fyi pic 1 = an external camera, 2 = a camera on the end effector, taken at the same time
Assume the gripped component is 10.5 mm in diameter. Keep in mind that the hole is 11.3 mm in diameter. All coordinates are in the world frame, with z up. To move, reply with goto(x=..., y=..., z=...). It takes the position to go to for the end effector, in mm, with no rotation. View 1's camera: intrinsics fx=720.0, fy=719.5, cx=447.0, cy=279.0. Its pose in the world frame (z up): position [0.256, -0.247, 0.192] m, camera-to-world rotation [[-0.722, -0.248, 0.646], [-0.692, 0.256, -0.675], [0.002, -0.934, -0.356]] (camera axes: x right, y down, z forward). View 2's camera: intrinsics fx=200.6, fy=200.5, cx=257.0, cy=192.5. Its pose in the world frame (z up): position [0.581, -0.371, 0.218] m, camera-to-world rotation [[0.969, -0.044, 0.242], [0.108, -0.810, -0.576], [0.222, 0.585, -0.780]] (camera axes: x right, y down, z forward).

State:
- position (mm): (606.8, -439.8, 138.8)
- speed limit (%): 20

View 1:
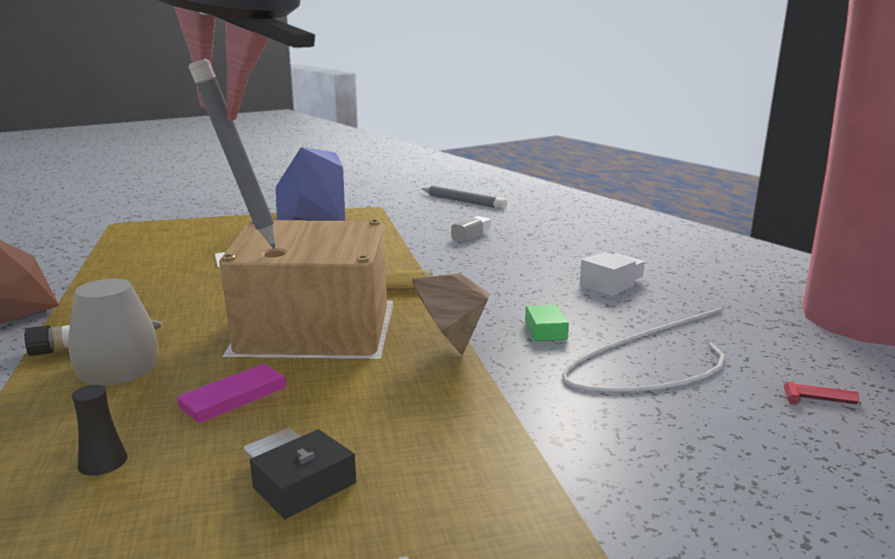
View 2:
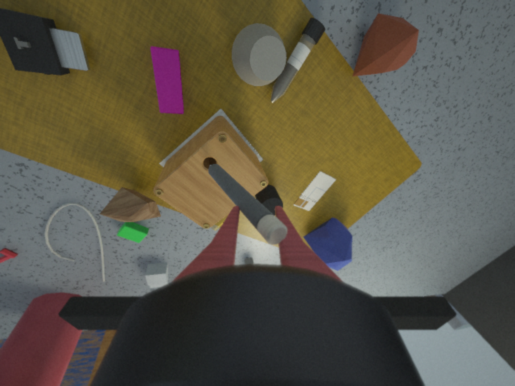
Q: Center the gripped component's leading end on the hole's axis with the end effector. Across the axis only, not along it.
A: goto(x=606.8, y=-439.5, z=138.8)
